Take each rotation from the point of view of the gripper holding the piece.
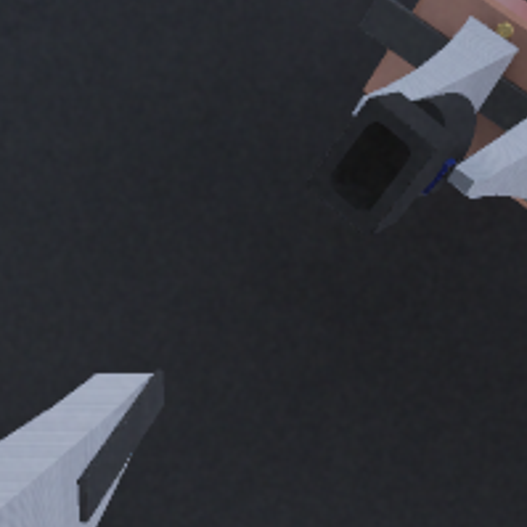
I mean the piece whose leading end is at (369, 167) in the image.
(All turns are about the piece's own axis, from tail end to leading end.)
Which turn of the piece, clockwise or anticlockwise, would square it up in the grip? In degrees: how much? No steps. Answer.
clockwise, 4.1 degrees
